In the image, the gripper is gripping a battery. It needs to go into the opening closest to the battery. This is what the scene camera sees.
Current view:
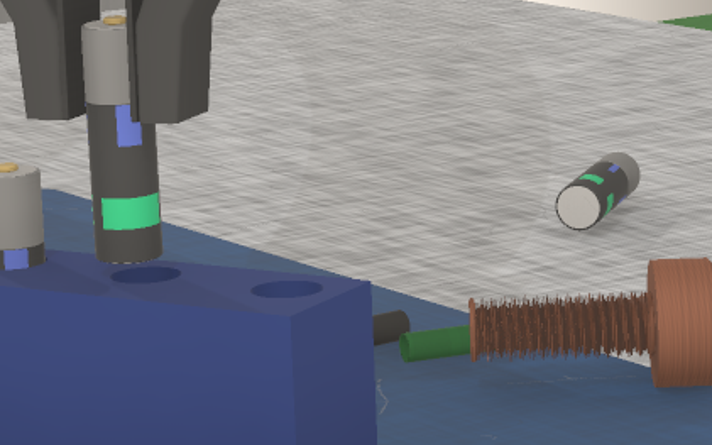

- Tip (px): (129, 256)
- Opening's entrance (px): (145, 275)
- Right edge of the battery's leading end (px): (163, 254)
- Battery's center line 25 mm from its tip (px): (122, 140)
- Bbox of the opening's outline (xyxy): [109, 266, 181, 283]
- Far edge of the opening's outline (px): (145, 267)
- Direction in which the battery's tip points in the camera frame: [0.04, 0.98, 0.19]
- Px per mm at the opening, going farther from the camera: 1.1
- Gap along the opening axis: 4.0 mm
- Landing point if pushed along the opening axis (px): (130, 275)
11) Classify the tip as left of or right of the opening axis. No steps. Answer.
Left
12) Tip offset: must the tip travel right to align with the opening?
Yes
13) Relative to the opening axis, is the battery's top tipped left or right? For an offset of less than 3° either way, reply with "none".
none
